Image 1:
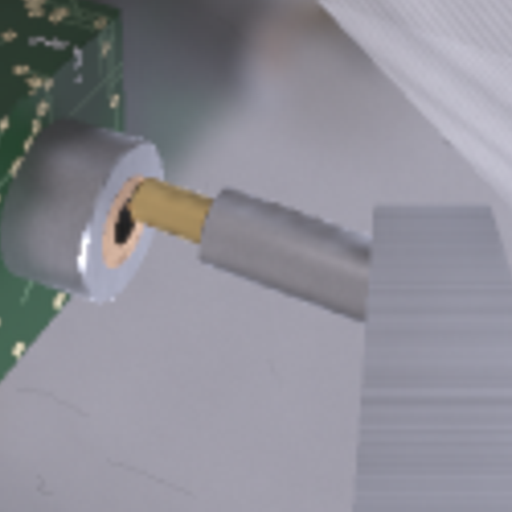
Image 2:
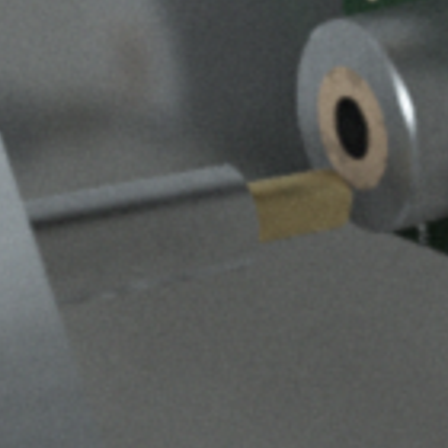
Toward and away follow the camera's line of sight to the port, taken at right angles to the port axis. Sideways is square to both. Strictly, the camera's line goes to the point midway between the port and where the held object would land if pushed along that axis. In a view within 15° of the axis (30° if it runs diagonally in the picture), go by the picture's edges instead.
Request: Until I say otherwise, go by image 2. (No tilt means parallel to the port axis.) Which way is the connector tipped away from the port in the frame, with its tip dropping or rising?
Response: dropping

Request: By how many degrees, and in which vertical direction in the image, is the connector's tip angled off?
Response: 3.6° down

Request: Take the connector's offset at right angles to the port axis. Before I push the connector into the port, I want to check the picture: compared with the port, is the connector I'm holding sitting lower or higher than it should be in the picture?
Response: lower

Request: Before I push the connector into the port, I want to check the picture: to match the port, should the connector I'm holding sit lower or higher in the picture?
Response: higher
